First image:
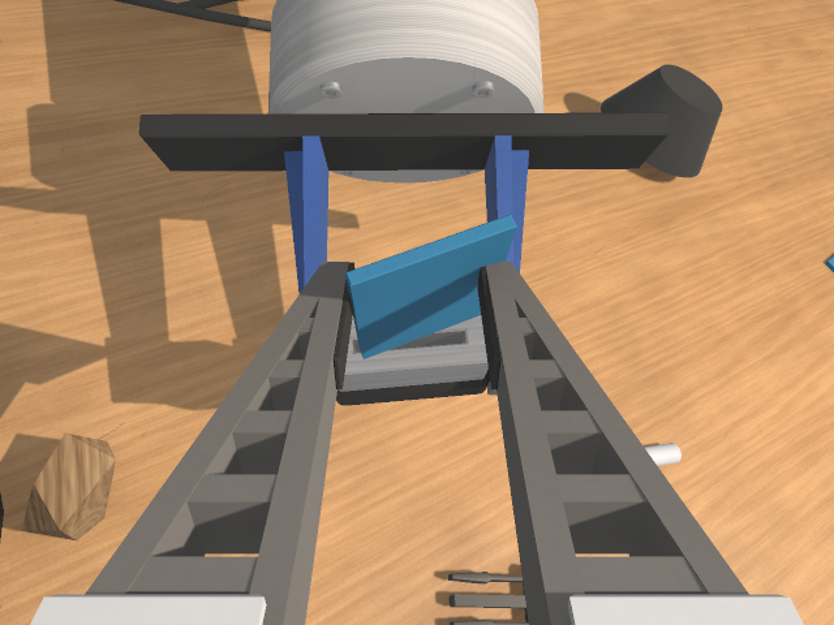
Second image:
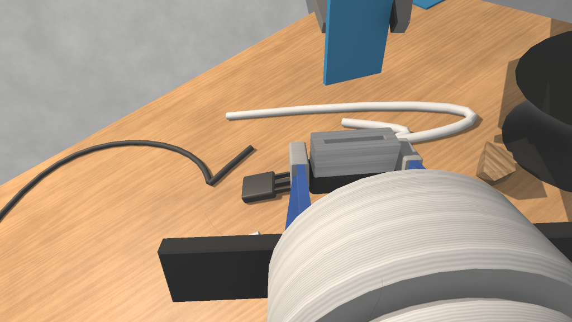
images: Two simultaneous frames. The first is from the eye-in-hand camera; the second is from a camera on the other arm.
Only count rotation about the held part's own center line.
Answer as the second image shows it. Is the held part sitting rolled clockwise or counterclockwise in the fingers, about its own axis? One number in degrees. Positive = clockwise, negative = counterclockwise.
-22

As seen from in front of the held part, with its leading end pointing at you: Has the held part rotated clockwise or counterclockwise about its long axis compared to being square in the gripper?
clockwise

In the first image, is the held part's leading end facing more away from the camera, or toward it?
away

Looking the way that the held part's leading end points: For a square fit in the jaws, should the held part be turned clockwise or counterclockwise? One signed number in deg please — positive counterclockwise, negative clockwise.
-22
